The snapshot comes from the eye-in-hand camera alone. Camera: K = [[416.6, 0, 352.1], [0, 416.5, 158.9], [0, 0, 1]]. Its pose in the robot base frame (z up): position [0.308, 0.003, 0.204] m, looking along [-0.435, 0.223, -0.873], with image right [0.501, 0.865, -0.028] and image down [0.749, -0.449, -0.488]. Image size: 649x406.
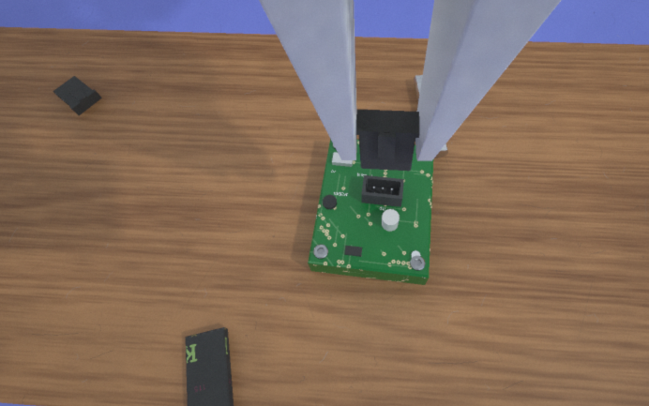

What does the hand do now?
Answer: Twist the grasped connector 2.5 degrees clockwise, as seen from its tail end. Move the grasped connector 21 mm further from the camera. Then push it straight in.

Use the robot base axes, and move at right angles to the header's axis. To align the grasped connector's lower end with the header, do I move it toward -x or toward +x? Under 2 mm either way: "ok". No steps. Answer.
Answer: -x

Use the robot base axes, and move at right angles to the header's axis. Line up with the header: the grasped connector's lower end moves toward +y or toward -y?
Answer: +y

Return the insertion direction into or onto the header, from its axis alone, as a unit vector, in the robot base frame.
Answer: [0.00, 0.00, -1.00]

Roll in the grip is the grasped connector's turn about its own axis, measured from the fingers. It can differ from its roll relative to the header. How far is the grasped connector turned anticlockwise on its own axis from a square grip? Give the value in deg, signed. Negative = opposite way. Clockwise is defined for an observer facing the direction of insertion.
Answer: -3.5

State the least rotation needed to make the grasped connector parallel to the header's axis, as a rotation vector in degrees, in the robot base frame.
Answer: [-1, 1, 0]

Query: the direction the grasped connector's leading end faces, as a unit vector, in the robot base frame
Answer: [0.02, 0.02, -1.00]
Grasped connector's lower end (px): (386, 160)
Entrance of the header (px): (382, 186)
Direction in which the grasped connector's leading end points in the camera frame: [0.05, 0.49, 0.87]
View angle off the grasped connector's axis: 29.3 degrees
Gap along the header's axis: 63 mm
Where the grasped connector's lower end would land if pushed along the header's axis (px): (380, 229)
